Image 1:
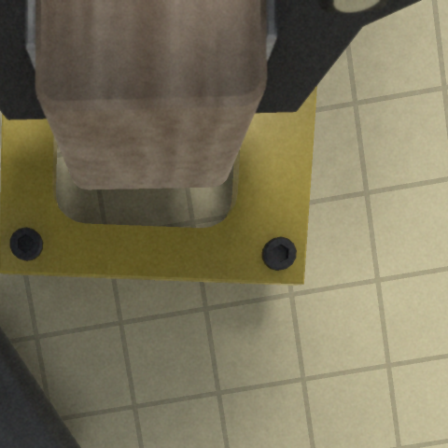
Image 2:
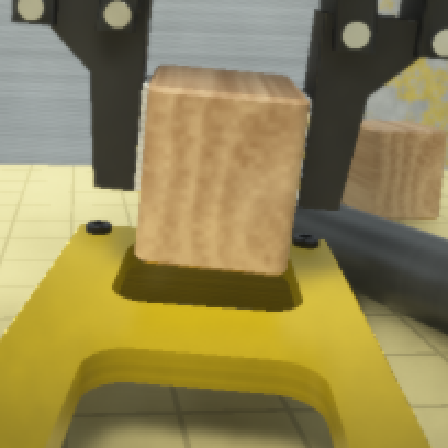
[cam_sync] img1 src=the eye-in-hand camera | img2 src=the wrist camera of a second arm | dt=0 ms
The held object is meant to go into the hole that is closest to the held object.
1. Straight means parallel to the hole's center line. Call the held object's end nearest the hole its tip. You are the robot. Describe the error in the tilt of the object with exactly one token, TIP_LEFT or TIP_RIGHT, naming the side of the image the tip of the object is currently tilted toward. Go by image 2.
TIP_LEFT
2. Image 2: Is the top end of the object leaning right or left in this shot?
Right.
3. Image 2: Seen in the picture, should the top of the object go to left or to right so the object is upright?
left
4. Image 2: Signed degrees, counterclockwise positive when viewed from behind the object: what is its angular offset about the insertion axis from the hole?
+2
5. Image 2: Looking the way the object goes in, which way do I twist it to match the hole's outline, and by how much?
Clockwise, 2°
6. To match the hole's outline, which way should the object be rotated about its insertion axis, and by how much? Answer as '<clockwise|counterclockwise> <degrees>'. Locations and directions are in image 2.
clockwise 2
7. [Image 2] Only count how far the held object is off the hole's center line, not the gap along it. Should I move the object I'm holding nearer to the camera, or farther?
I should move it farther.
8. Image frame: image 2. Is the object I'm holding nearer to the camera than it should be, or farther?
It's nearer than it should be.
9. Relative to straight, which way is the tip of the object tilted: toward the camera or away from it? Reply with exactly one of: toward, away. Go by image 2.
away
